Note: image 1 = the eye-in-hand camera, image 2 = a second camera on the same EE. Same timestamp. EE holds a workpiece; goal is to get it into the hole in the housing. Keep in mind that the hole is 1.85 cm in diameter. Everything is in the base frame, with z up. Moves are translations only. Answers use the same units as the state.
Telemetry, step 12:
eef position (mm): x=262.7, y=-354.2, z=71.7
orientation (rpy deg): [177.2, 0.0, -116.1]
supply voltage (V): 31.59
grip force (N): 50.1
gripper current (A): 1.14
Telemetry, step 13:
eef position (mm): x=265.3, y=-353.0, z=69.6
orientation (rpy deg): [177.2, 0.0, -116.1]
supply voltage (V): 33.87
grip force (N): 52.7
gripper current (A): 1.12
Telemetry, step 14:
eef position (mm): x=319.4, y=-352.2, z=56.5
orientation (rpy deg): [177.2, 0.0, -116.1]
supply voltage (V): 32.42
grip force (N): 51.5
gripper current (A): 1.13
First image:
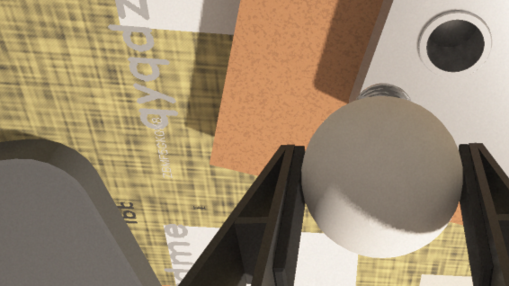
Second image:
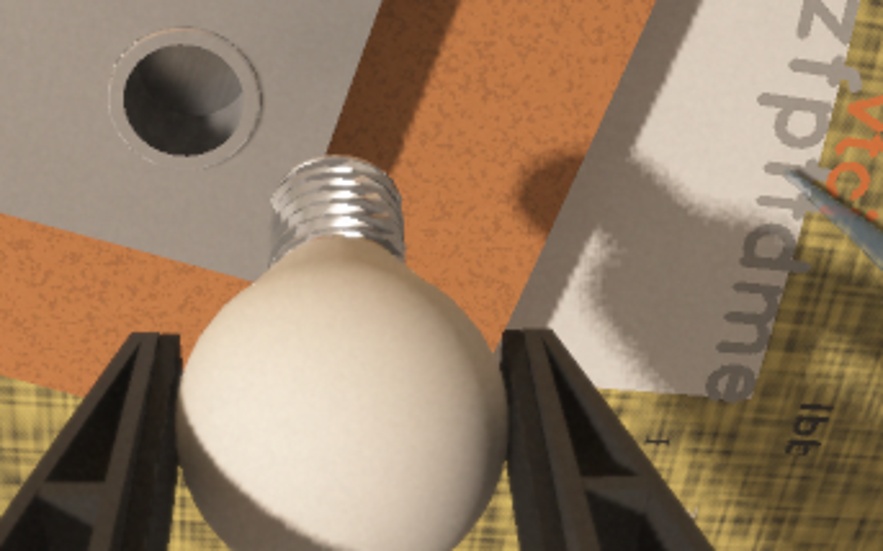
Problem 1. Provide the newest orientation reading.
[177.2, 0.0, -116.1]
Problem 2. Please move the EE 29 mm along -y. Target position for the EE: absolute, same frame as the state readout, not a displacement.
x=319.4, y=-381.2, z=56.5
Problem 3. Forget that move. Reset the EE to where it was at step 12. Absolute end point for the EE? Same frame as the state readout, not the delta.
x=262.7, y=-354.2, z=71.7
